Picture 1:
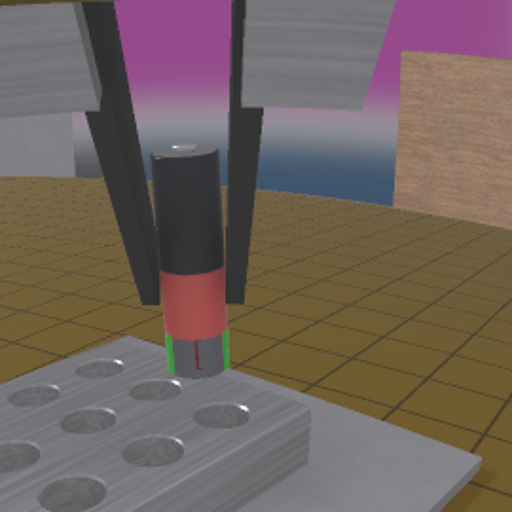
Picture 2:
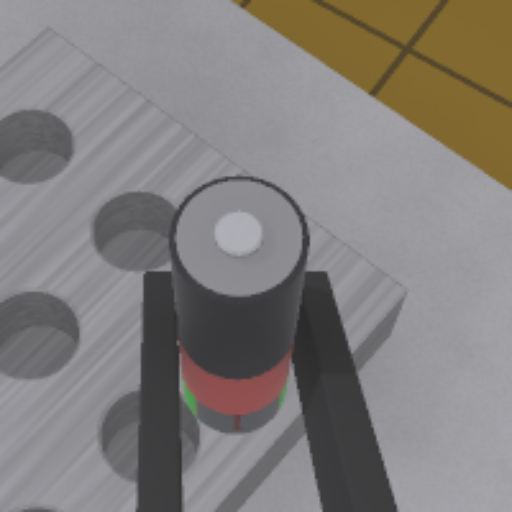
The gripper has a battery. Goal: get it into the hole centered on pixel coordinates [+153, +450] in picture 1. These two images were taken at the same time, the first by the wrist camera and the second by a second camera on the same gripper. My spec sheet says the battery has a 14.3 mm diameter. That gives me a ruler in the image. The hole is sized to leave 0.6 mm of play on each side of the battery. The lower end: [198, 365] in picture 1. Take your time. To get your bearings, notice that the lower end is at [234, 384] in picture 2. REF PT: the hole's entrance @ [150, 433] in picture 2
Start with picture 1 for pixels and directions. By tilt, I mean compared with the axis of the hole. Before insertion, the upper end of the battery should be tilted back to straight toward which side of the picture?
Right
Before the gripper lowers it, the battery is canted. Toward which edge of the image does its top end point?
Left
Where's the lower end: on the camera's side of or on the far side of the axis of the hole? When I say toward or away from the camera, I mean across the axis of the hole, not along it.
Camera's side
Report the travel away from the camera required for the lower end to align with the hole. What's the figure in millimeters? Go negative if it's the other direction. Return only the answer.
1.9
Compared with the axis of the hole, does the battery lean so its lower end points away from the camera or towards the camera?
Away
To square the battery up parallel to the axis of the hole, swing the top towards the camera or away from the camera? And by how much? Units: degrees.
Away, 4°
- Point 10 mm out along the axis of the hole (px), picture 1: [151, 414]
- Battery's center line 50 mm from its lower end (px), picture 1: [184, 150]
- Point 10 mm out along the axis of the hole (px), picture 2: [149, 410]
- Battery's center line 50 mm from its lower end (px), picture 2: [239, 236]
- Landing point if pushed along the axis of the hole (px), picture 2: [226, 440]
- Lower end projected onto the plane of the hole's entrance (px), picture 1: [200, 451]
